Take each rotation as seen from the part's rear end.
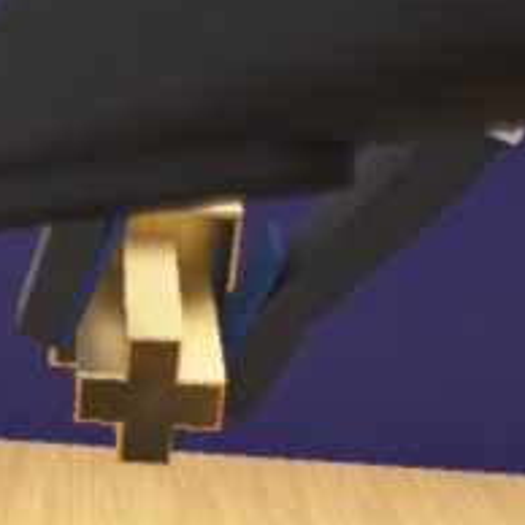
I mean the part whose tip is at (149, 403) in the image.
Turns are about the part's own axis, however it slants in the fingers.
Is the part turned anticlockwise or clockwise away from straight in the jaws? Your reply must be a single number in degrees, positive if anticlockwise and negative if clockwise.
-20
